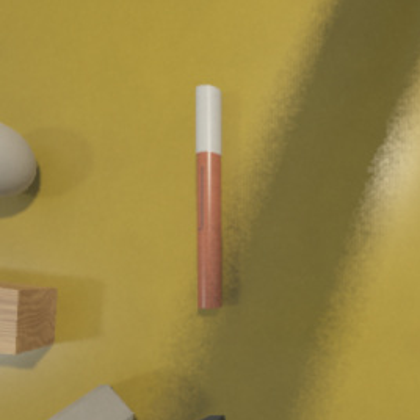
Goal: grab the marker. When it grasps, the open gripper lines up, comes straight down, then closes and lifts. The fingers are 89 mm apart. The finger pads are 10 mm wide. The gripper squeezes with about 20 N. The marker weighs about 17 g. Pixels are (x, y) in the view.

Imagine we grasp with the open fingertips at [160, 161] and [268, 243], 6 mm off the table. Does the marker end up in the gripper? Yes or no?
Yes
